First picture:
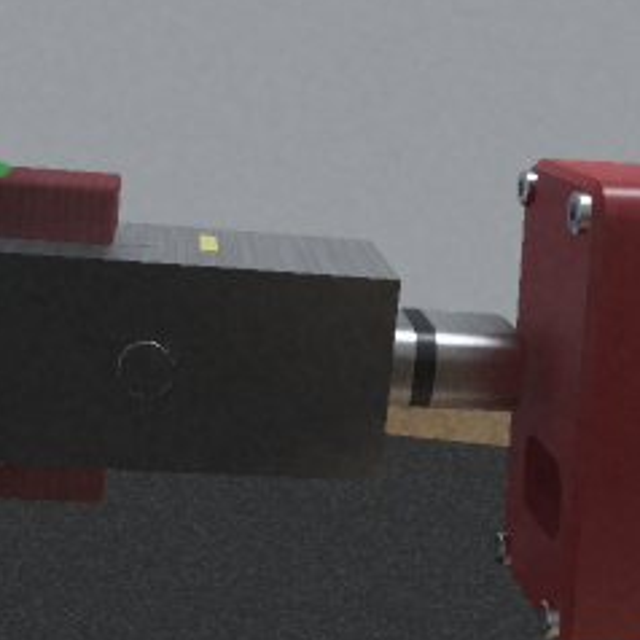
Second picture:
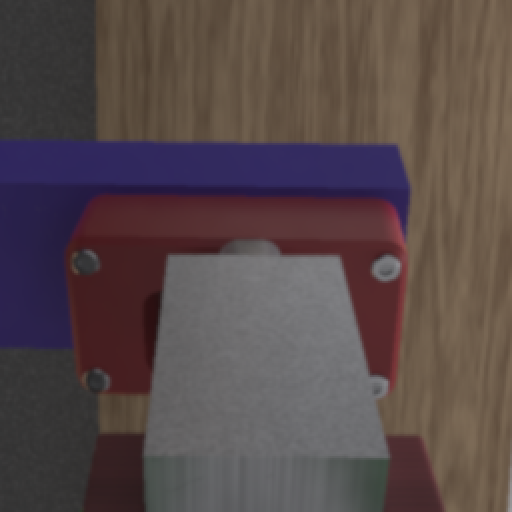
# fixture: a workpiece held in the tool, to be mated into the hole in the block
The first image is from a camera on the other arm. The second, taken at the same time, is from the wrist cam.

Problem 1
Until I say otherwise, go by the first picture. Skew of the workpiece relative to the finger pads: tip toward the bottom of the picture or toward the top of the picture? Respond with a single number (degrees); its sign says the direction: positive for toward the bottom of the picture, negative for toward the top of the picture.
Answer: 0
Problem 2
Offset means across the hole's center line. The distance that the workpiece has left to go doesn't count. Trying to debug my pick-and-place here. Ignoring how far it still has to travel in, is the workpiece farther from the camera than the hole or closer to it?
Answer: Farther
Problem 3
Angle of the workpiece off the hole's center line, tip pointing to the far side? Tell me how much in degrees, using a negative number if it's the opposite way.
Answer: 1
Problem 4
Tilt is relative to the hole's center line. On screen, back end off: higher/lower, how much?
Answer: Higher, 3°
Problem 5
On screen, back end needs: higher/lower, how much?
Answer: Lower, 3°
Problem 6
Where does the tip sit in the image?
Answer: (509, 362)
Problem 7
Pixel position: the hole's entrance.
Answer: (541, 485)
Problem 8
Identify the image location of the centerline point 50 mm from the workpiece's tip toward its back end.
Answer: (230, 345)
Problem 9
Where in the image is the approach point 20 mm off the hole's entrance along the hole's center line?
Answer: (428, 488)
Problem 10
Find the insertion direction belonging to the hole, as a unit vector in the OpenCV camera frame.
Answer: [0.94, 0.01, 0.34]
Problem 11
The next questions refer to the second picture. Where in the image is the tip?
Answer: (249, 284)
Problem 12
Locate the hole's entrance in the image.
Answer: (173, 335)
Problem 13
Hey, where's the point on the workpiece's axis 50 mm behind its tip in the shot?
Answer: (254, 397)
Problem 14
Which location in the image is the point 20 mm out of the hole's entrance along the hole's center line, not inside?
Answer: (164, 376)
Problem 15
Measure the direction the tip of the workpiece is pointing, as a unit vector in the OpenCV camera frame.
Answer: [0.00, -0.55, 0.84]
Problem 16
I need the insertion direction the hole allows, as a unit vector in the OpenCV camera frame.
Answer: [0.05, -0.55, 0.83]
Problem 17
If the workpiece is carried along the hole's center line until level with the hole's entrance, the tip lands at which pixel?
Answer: (249, 279)
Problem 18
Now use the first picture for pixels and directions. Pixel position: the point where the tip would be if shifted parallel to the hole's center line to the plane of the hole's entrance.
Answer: (525, 362)
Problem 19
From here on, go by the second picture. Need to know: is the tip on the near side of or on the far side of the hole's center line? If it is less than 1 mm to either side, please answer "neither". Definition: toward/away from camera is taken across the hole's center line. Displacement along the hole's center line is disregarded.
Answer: Near side
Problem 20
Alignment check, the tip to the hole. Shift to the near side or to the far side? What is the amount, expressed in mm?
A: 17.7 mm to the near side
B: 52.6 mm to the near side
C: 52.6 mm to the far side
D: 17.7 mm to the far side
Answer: D
